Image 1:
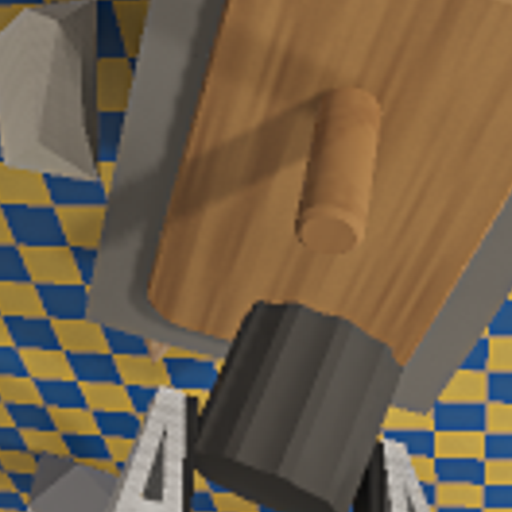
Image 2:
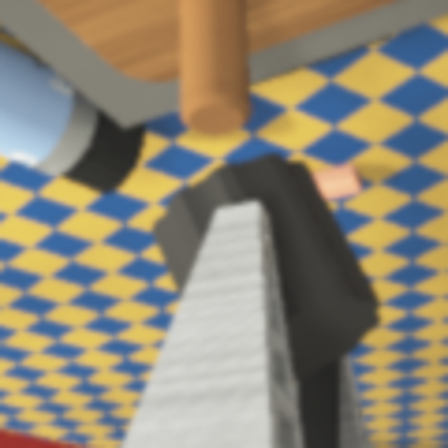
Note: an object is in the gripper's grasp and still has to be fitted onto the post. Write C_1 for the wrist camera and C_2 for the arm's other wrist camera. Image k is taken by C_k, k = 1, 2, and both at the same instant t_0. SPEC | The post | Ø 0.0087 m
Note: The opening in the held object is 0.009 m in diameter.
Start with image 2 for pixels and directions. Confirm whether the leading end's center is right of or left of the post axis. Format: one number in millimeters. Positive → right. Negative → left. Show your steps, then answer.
Leading end at [232, 207], post at [216, 120]
Gap along the axis ≈ 14.0 mm
Pushed straight on, it lands at [228, 105]
Its miss has a component of 12.5 px right
Scale that way ≈ 8.25 px/mm
Offset = 12.5 / 8.25 = 1.5 mm
=> 1.5
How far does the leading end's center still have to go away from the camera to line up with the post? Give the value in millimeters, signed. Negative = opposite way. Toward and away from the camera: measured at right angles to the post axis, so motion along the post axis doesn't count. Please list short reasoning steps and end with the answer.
Image 2: leading end at [232, 207], post at [216, 120]
Image 1: leading end at [323, 342], post at [328, 235]
Let g be the gap along the axis, d the offset away from image 2's camera, and s the offset to the right in image 2
s ≈ 1.5 mm
In image 2 it looks 9.9 mm out along the axis: 0.84 g + 0.55 d = 9.9
In image 1 it looks 12.4 mm out along the axis: 0.74 g - 0.42 d + 0.53 s = 12.4
Solving: g = 13.9 mm, d = -3.2 mm
=> 3.2
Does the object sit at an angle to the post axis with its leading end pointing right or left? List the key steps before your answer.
Leading end at [232, 207]
10 mm back along its center line: [267, 279]
If it were straight, that would be at [235, 286]
The difference has a component of 32.0 px right
At about 9.16 px/mm, that's 32.0 / 9.16 = 3.5 mm
Its rear end leans asin(3.5 / 10) = 20° that way, so its leading end points left
=> left
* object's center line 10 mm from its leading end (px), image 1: [291, 418]
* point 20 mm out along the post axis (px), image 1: [305, 366]
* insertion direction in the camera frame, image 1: [0.16, -0.70, 0.70]
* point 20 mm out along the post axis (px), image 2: [221, 267]
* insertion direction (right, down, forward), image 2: [-0.06, -0.79, 0.60]
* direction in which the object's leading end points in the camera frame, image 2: [-0.40, -0.72, 0.56]
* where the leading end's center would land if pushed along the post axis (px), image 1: [338, 255]
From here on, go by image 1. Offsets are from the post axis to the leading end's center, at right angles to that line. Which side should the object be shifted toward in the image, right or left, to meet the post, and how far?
Left, 1.6 mm
